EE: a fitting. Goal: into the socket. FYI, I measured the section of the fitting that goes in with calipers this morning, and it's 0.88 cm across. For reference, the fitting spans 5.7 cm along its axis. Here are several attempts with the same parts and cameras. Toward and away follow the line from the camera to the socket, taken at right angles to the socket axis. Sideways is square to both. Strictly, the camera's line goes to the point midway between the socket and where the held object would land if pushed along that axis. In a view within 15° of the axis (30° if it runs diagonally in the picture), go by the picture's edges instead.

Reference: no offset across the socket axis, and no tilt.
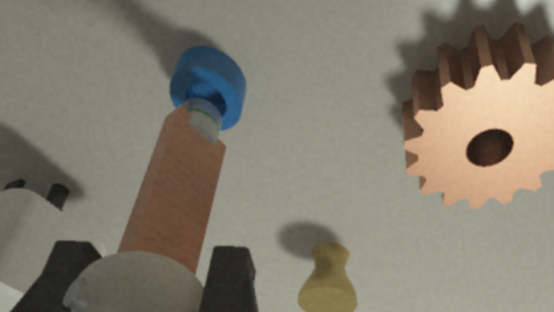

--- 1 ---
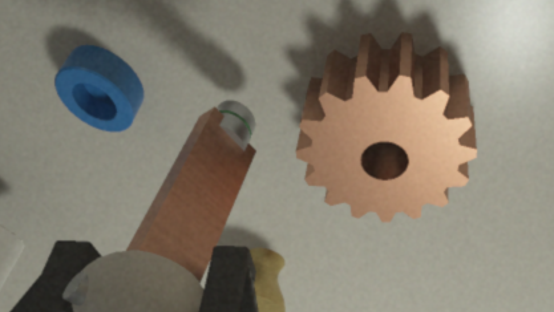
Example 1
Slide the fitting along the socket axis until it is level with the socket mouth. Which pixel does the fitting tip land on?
[237, 115]

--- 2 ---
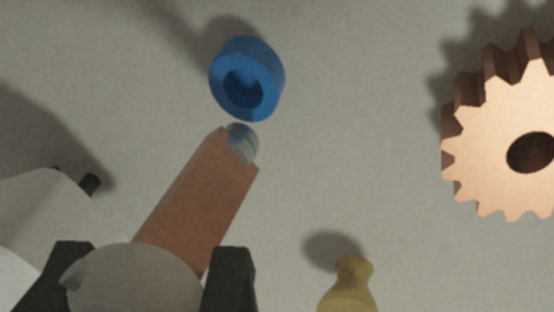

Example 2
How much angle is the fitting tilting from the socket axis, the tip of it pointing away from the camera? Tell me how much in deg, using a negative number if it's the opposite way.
0

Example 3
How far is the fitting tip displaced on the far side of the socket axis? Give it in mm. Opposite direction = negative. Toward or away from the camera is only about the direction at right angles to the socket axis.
7.2

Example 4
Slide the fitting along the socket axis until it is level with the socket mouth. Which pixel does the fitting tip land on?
[248, 124]

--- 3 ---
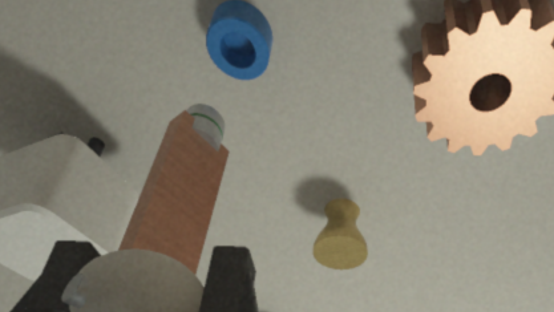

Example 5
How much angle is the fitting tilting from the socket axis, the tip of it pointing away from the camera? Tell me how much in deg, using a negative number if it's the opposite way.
2

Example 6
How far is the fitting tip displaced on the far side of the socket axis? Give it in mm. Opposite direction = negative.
1.5

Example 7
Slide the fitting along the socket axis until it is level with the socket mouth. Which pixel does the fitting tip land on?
[225, 51]

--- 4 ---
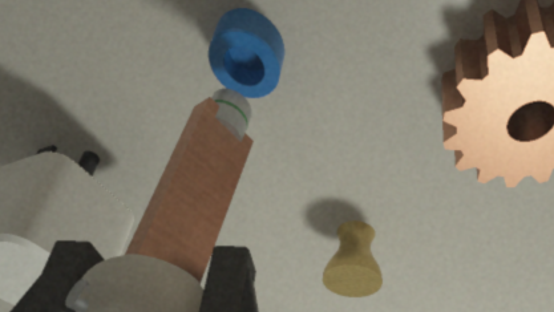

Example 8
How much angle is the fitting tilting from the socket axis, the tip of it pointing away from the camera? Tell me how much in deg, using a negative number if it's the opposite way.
-6

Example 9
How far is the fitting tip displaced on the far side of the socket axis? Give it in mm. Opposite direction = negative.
2.0

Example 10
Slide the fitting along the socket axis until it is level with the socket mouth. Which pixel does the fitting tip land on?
[242, 74]

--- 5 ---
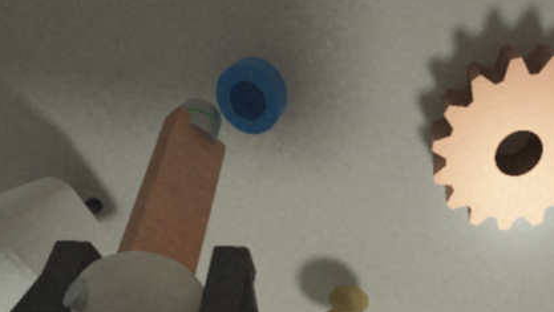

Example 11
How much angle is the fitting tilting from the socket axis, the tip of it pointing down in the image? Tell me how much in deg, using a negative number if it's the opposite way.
-20

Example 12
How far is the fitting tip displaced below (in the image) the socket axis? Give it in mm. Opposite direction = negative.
-0.2

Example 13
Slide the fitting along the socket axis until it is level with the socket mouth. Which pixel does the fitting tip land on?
[220, 99]

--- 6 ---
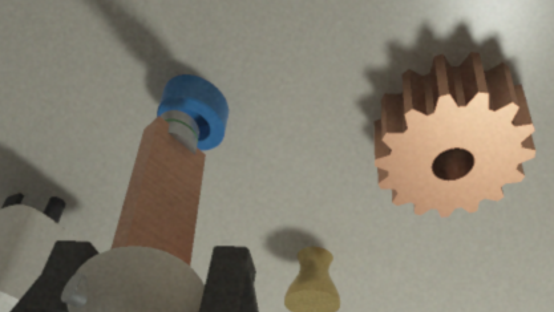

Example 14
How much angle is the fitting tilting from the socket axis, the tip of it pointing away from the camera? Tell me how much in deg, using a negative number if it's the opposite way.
8

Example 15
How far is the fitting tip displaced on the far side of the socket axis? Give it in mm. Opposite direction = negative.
-4.9

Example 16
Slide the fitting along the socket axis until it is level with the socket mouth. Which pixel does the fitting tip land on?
[184, 106]

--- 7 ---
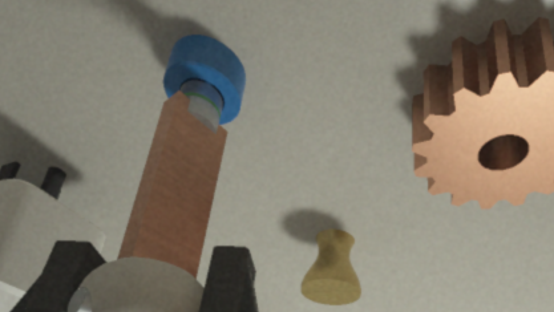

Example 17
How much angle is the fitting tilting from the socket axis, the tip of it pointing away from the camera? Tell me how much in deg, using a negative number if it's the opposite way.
0

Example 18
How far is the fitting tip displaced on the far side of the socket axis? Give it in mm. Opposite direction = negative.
0.0

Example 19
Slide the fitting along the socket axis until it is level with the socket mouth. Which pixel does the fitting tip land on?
[202, 97]
